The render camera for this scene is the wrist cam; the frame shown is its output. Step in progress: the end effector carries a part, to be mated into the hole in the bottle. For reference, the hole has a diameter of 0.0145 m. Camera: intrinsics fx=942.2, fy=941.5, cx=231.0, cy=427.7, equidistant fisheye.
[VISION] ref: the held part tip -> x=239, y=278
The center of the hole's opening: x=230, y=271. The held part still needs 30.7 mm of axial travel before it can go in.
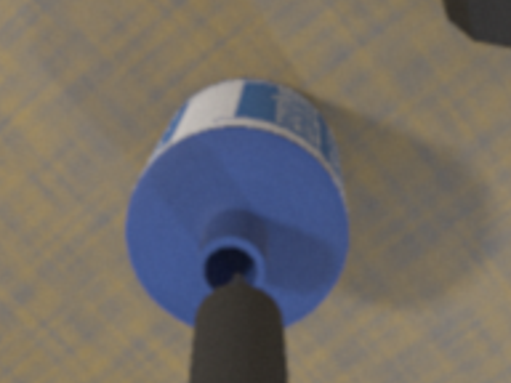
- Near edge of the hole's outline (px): x=234, y=246
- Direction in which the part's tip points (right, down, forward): [0.01, -0.55, 0.84]
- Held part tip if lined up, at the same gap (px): x=221, y=320
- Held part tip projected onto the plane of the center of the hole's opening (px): x=245, y=232
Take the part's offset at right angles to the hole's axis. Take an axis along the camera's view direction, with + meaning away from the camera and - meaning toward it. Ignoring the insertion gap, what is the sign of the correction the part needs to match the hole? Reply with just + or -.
+
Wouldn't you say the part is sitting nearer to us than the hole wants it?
Yes
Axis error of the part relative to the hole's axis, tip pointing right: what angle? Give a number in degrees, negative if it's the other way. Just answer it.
-3
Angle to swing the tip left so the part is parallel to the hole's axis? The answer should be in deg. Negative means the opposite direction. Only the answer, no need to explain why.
-3
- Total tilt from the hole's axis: 3 deg
